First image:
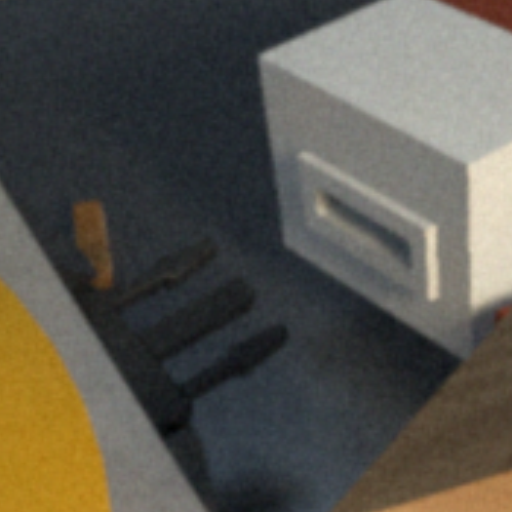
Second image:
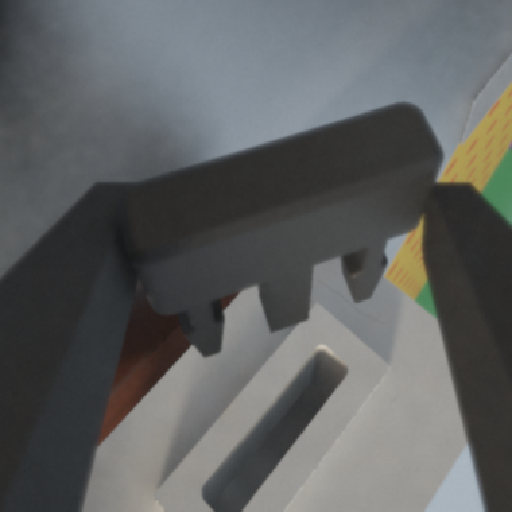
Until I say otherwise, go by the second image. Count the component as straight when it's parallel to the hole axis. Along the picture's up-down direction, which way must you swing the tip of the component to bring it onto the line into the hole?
Downward
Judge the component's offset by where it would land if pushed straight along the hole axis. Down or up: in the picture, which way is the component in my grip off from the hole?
up
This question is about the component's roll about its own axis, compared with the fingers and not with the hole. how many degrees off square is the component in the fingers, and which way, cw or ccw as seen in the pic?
19° ccw
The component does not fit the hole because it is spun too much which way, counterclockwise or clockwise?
clockwise
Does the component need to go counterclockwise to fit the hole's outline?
Yes
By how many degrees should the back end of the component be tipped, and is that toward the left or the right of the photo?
2°, toward the right.
